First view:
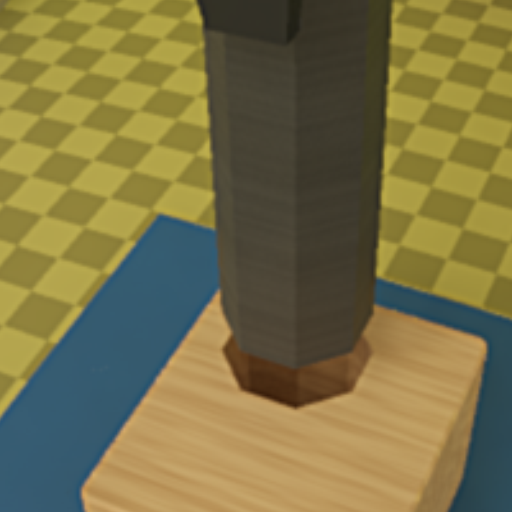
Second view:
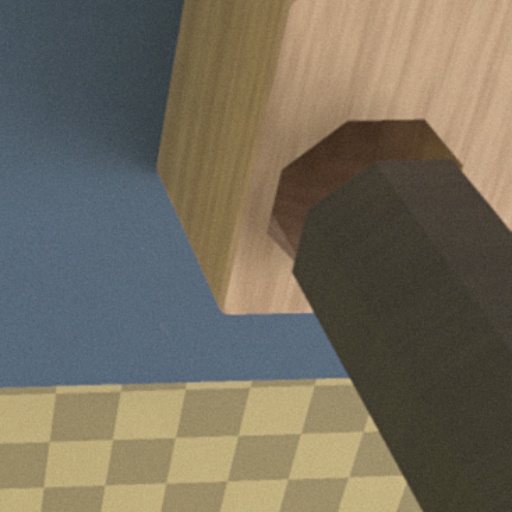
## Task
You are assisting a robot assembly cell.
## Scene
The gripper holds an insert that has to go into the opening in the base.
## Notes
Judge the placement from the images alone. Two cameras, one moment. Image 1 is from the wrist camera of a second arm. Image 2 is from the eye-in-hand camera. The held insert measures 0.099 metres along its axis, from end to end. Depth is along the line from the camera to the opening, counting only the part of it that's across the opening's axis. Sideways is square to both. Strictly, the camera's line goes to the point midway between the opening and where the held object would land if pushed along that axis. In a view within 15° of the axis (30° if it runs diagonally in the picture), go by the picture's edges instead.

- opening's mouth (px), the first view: (297,350)
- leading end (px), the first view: (297,312)
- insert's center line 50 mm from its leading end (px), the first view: (297,106)
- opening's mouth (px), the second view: (363,200)
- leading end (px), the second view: (389,239)
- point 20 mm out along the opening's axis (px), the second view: (411,271)
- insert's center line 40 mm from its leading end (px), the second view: (503,409)
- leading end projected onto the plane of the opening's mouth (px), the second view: (363,200)
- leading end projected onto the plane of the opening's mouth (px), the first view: (297,350)
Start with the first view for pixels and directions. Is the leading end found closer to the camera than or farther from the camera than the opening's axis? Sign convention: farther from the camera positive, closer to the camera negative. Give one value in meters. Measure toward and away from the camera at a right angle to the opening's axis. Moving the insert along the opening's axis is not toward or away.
0.0000
